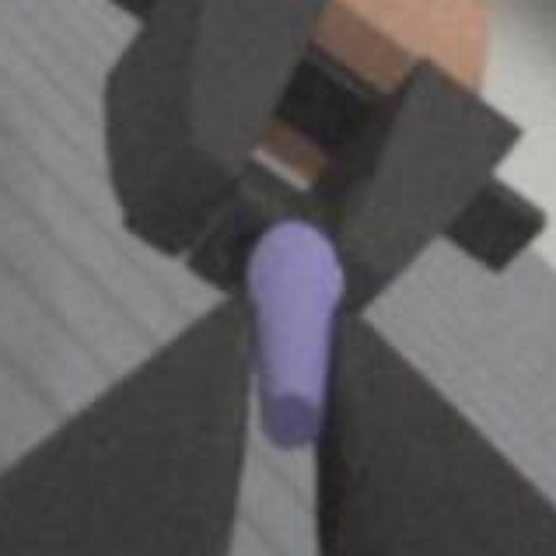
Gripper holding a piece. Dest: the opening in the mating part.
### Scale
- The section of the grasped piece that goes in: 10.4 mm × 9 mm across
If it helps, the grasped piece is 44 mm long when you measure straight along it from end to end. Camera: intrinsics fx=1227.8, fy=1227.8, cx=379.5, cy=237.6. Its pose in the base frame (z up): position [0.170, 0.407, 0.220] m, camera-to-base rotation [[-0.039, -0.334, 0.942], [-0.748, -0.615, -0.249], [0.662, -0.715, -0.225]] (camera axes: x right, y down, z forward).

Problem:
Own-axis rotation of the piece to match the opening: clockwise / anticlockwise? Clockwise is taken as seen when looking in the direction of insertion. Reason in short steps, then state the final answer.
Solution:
Across its tip, its midline runs from (256, 240) to (329, 271)
Matched to the opening, that would run from (260, 234) to (325, 278)
So it's rolled about 12° anticlockwise
Final answer: clockwise
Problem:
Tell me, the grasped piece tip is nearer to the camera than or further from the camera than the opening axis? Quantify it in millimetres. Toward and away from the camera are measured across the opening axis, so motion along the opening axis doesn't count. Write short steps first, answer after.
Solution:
Tip at (293, 256), opening at (257, 262)
Gap along the axis ≈ 13.7 mm
Pushed straight in, it lands at (293, 222)
Its miss has a component of 42.5 px nearer to the camera
Scale that way ≈ 6.97 px/mm
Offset = 42.5 / 6.97 = 6.1 mm
Final answer: nearer, 6.1 mm
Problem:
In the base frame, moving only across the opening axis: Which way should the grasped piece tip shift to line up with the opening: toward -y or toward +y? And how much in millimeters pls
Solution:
0.0 mm
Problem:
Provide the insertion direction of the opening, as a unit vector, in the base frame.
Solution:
[1.00, 0.01, -0.02]
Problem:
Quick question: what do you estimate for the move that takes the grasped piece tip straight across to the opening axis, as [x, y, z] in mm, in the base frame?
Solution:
[-0.2, 0.0, -7.6]
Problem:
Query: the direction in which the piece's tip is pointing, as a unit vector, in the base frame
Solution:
[1.00, 0.01, -0.02]
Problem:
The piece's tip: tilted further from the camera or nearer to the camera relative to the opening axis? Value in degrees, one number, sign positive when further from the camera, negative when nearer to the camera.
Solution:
0
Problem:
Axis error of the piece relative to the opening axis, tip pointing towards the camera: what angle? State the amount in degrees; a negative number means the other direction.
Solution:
0
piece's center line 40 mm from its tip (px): (290, 400)
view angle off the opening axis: 20 degrees
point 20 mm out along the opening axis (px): (252, 319)
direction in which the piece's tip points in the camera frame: [-0.06, -0.32, 0.94]
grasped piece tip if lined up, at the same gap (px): (253, 299)
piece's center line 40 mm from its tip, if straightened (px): (290, 400)
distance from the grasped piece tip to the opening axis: 7.6 mm
